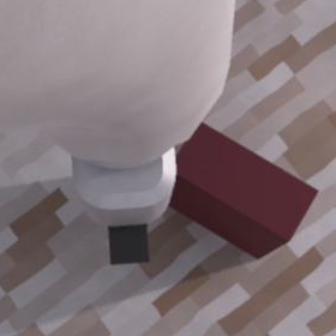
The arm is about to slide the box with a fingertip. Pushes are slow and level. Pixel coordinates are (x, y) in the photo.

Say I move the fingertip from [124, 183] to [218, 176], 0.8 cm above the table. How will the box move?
It slides, and turns clockwise by about 20° (seen from above).
